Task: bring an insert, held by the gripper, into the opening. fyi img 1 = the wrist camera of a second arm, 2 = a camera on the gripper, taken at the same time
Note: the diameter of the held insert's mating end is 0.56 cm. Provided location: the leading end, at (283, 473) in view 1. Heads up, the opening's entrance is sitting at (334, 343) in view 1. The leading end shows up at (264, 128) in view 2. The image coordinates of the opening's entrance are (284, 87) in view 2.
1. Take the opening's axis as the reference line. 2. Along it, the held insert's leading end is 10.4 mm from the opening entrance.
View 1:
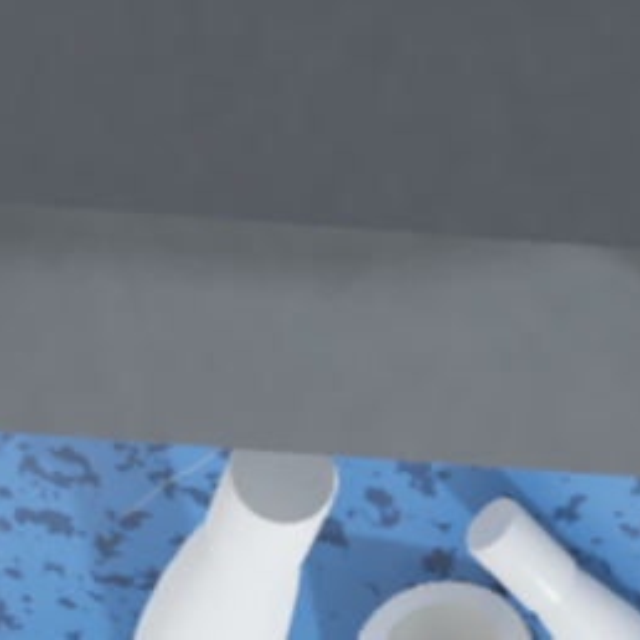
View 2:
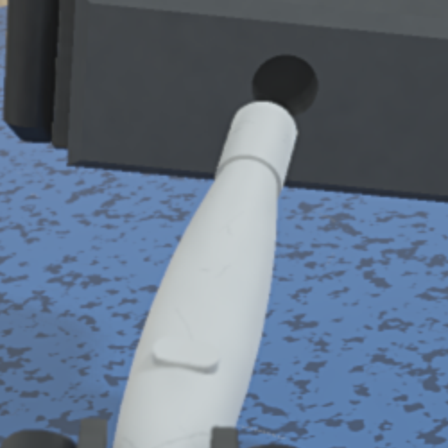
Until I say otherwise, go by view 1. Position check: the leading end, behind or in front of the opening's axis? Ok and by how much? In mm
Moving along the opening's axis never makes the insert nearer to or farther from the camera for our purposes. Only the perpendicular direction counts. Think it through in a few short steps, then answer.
View 1: leading end at (283, 473), opening at (334, 343)
View 2: leading end at (264, 128), opening at (284, 87)
Let g be the gap along the axis, d the offset away from view 1's camera, and s the offset to the right in view 1
s ≈ -2.1 mm
In view 1 it looks 6.5 mm out along the axis: 0.64 g - 0.77 d - 0.01 s = 6.5
In view 2 it looks 3.2 mm out along the axis: 0.35 g + 0.9 d + 0.25 s = 3.2
Solving: g = 10.3 mm, d = 0.1 mm
Answer: 0.1 mm behind
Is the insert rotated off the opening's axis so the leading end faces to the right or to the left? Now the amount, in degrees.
9 deg right
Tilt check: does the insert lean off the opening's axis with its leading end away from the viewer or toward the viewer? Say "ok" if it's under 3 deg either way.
Toward
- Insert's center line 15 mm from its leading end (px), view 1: (237, 575)
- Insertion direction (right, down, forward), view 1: [0.06, -0.77, -0.64]
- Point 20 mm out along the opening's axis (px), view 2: (294, 175)
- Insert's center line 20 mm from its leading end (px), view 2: (221, 272)
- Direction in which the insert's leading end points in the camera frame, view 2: [0.21, -0.71, 0.68]
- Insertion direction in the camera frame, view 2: [0.02, -0.56, 0.83]
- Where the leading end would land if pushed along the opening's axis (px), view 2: (261, 85)
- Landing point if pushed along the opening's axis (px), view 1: (289, 339)
